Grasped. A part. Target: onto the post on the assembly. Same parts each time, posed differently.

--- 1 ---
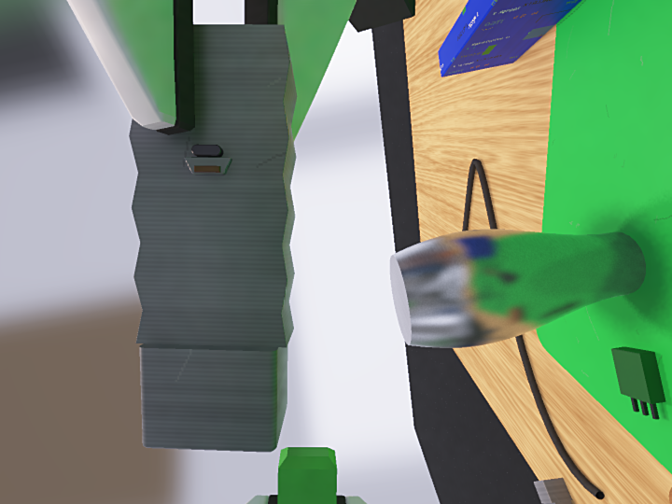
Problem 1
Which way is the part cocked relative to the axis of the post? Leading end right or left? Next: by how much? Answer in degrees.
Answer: 0°
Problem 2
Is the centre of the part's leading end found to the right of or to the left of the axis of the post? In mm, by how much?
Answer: Left, 11.7 mm
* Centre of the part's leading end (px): [223, 424]
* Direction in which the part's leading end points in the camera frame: [-0.02, 0.99, 0.10]
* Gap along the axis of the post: 2.1 mm

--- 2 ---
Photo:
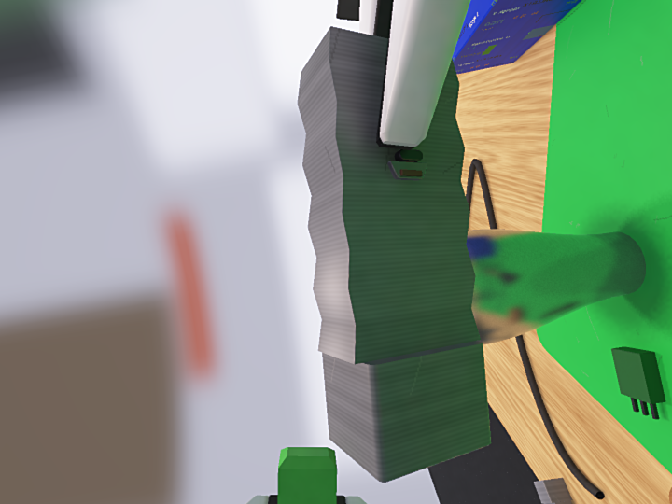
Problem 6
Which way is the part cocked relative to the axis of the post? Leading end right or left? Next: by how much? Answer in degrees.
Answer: Right, 7°
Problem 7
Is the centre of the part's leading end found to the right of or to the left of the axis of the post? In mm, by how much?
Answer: Right, 13.1 mm
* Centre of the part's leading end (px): [405, 441]
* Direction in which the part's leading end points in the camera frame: [0.08, 1.00, 0.00]
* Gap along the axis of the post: 1.8 mm
